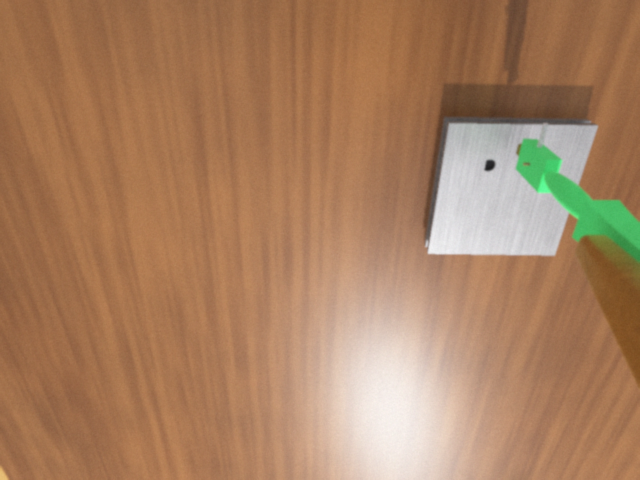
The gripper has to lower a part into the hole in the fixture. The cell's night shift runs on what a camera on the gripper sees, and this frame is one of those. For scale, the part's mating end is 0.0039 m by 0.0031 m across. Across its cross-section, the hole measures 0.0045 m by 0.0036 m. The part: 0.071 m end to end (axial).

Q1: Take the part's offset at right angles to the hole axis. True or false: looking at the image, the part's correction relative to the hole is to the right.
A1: False
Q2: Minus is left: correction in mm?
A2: -7 mm
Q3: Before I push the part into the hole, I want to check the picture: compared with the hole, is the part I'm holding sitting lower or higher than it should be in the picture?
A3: higher
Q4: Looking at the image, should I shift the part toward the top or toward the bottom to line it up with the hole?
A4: Shift it toward the bottom of the image.
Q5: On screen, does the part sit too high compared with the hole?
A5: Yes
